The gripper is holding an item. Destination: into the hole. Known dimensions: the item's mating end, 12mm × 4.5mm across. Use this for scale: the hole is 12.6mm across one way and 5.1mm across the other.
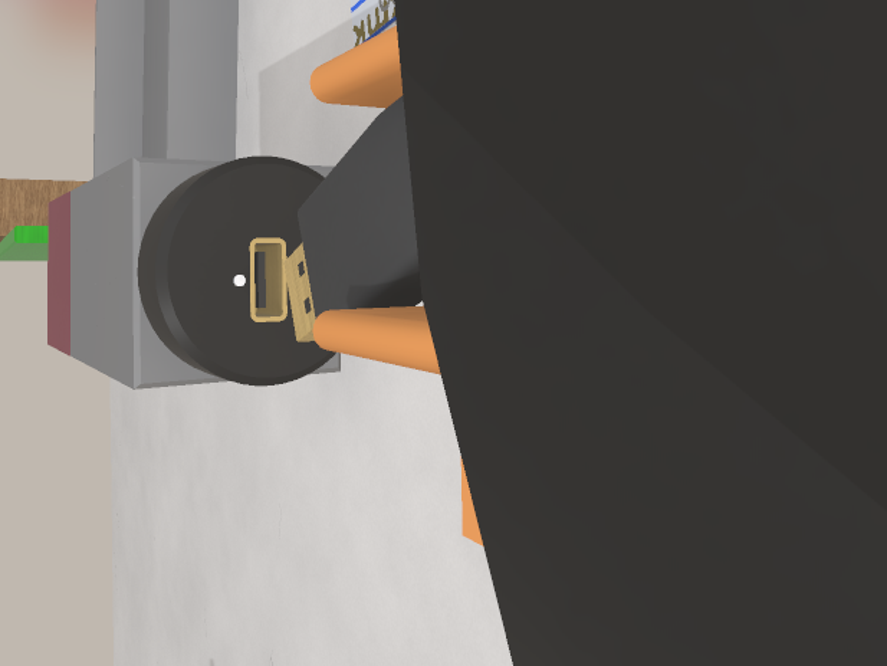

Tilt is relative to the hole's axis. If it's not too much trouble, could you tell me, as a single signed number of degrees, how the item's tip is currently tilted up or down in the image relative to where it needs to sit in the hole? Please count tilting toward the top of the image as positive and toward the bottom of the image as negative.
-21°

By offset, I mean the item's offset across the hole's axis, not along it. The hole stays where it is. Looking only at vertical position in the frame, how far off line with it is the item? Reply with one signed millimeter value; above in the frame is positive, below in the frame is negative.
-3.0 mm

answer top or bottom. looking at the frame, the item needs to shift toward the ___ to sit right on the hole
top

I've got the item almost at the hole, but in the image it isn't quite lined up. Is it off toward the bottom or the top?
bottom

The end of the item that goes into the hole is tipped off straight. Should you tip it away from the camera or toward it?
toward

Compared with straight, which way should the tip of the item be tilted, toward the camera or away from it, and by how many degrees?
Toward the camera, 3°

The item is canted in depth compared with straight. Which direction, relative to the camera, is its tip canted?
Away from the camera

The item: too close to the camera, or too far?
Too close
